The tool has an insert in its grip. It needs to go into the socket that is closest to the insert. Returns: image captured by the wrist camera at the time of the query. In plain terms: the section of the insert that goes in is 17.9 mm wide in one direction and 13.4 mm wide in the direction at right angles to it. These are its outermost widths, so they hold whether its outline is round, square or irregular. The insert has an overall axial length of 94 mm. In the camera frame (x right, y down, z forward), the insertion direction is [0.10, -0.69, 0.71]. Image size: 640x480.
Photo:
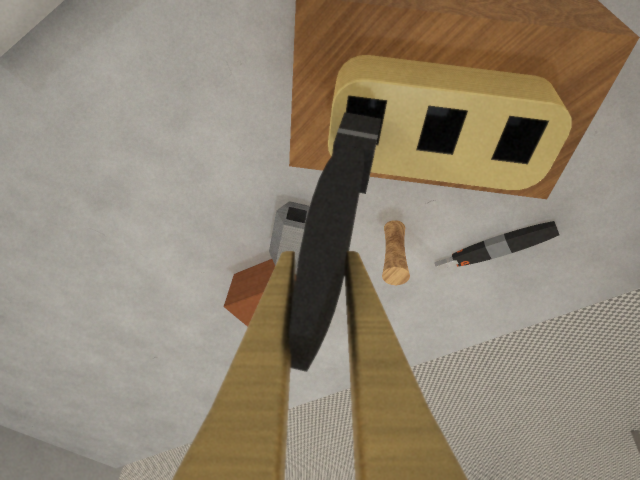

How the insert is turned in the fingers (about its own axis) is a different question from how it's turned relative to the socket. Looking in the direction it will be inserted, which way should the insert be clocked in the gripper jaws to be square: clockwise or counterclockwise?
Counterclockwise

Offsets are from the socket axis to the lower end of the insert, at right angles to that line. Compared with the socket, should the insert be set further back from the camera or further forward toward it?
Further forward

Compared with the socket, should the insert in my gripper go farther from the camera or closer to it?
It should go closer to the camera.

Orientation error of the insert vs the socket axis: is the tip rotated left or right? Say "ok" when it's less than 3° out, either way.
Right

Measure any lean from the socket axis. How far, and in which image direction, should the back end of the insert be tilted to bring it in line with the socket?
6° to the right
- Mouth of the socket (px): [363, 121]
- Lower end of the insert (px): [359, 136]
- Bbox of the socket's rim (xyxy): [342, 96, 386, 144]
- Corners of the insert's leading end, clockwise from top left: [345, 112], [380, 118], [372, 158], [340, 152]
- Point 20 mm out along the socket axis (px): [361, 150]
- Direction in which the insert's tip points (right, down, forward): [0.21, -0.68, 0.70]
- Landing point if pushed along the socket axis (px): [359, 130]
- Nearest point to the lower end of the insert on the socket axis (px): [363, 127]
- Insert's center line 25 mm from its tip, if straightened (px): [356, 176]
